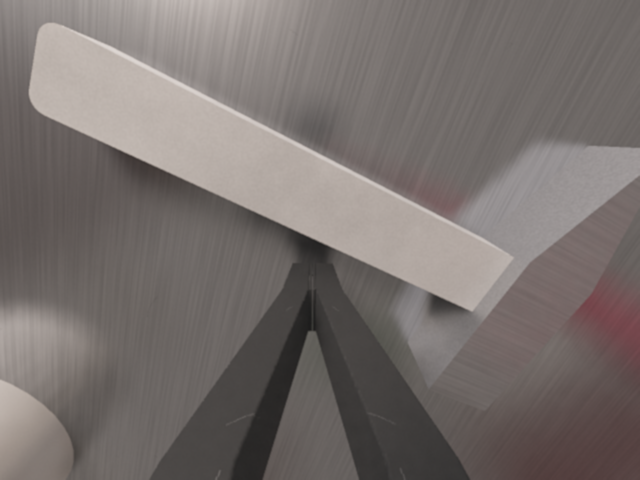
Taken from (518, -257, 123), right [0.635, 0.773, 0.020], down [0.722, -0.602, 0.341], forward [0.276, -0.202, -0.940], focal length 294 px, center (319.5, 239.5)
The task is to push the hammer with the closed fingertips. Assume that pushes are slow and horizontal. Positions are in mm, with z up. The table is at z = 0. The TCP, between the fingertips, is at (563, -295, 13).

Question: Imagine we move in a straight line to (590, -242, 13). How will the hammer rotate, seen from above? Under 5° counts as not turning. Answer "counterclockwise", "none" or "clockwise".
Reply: clockwise

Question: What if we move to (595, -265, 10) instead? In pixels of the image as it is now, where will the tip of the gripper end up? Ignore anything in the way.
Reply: (410, 290)

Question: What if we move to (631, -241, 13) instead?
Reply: (504, 316)

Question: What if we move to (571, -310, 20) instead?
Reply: (297, 325)

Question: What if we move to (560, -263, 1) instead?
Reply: (364, 222)
